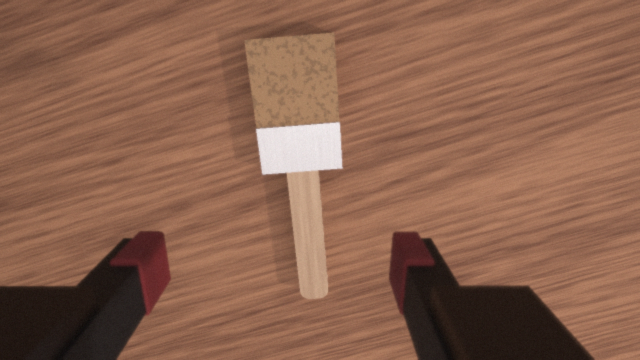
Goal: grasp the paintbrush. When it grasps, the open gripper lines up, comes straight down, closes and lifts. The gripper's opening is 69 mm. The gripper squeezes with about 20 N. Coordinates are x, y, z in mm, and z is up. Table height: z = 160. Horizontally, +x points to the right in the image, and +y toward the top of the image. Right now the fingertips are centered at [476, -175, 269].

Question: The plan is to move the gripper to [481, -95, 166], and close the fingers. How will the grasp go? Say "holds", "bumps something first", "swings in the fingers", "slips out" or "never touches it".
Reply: never touches it
